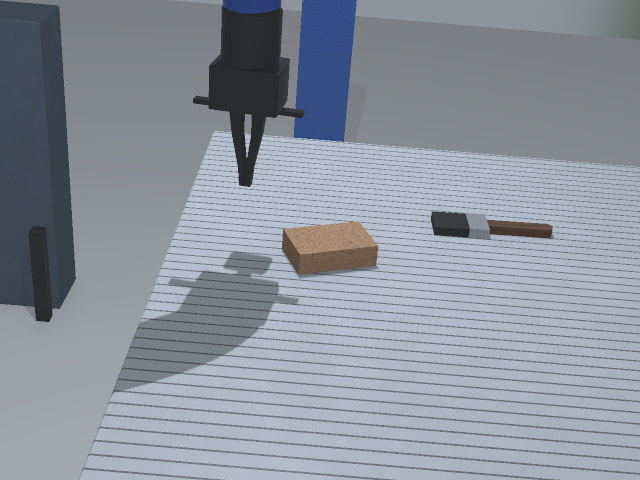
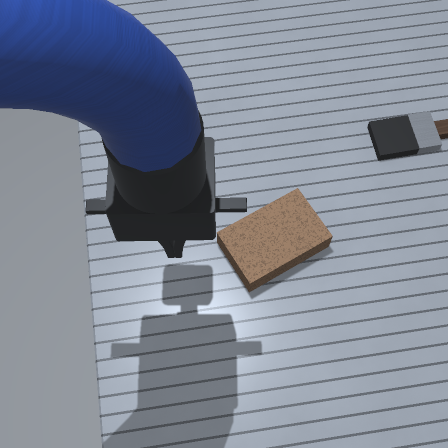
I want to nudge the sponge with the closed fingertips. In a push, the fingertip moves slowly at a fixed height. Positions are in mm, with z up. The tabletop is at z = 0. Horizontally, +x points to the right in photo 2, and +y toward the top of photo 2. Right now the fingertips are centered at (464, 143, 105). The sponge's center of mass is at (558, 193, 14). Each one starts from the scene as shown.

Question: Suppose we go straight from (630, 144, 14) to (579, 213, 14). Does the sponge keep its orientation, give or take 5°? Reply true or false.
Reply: false

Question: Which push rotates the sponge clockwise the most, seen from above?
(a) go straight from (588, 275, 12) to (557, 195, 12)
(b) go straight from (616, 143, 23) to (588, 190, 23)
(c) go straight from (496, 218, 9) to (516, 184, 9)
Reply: (a)

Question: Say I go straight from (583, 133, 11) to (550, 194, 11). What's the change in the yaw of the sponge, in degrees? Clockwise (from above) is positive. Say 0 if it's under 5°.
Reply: 27

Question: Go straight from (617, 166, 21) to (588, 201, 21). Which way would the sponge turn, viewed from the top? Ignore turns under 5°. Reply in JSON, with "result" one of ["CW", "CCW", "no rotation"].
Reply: {"result": "CCW"}

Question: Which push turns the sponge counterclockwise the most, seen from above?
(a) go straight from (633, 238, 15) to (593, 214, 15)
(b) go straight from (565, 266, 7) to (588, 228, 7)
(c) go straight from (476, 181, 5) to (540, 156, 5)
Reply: (c)

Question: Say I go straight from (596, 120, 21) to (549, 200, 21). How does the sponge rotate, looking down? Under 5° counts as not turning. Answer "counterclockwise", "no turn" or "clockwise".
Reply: clockwise

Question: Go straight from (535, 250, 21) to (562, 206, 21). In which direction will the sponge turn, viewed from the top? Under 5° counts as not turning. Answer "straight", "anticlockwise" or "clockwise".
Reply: clockwise
